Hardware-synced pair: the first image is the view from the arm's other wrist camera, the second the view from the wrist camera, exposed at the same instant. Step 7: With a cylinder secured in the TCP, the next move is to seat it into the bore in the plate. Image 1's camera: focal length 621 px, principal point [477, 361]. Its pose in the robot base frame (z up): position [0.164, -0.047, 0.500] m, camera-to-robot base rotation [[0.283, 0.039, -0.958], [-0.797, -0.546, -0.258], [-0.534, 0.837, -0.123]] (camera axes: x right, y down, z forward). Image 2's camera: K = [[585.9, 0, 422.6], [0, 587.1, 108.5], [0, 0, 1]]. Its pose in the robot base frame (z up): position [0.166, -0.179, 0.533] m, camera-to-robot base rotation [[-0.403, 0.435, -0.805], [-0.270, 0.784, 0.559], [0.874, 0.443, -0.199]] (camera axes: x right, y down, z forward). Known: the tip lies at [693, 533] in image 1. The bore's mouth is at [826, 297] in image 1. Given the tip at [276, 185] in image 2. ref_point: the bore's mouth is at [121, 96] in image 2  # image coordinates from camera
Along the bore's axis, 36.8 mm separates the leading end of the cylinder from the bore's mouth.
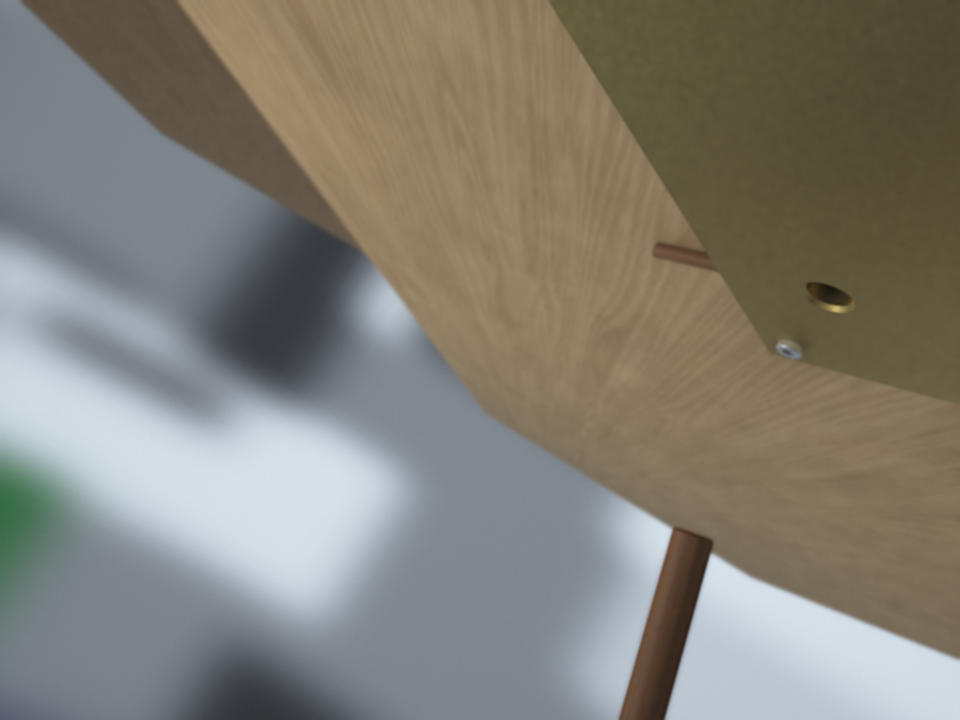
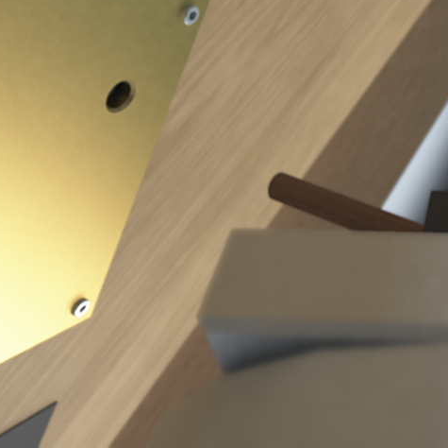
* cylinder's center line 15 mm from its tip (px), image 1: [661, 649]
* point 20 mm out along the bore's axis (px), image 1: [756, 422]
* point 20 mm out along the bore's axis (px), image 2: [203, 142]
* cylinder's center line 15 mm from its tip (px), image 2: [345, 211]
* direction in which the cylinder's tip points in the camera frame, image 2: [-0.89, -0.26, 0.37]
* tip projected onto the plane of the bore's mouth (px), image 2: [120, 96]
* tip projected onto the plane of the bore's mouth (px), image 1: [826, 297]
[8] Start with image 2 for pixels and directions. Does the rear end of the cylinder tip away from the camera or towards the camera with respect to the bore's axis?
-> towards
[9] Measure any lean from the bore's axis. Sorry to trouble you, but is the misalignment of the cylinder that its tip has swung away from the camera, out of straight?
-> Yes
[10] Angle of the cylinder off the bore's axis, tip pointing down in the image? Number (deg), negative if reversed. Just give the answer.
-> 7
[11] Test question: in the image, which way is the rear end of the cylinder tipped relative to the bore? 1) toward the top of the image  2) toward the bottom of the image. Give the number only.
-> 1
